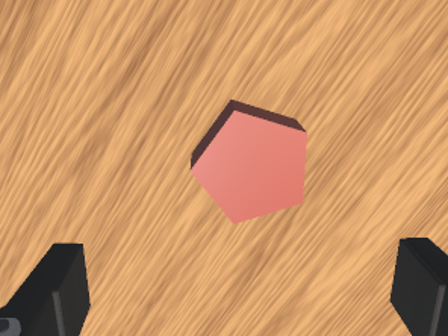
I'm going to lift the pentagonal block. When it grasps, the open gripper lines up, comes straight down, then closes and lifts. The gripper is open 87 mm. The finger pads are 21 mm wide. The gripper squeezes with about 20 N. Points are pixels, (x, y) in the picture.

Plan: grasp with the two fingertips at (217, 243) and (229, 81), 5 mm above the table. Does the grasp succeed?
Yes.
